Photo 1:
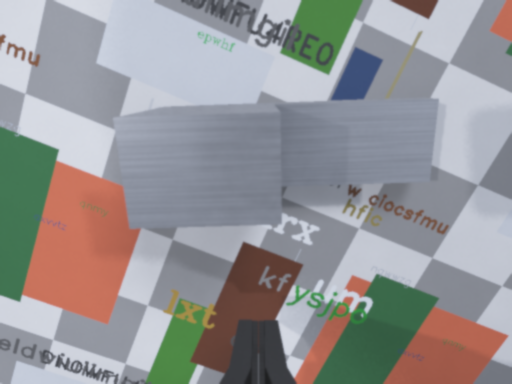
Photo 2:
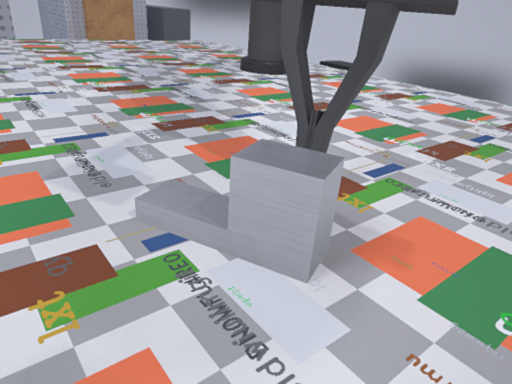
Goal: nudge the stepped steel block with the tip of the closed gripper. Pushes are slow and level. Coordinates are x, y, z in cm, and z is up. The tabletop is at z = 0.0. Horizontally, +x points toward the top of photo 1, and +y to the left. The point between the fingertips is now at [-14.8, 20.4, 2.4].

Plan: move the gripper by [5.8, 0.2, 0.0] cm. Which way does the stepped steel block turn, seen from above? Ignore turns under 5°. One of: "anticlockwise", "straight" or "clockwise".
straight
